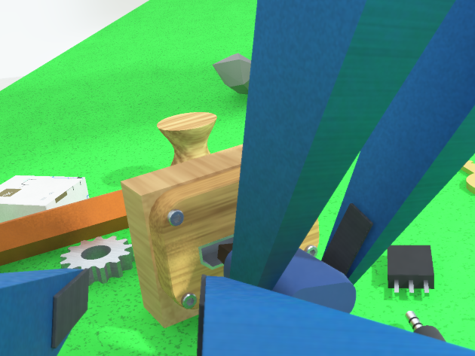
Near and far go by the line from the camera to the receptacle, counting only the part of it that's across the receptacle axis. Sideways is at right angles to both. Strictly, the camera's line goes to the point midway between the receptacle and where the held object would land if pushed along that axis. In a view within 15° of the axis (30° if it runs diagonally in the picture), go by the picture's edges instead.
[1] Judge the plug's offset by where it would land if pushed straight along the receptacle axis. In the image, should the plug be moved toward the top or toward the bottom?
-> Bottom
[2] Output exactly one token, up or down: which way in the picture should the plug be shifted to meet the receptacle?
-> down
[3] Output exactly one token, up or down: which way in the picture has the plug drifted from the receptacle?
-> up
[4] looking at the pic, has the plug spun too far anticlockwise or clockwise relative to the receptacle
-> clockwise
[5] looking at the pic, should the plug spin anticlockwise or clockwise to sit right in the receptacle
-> anticlockwise
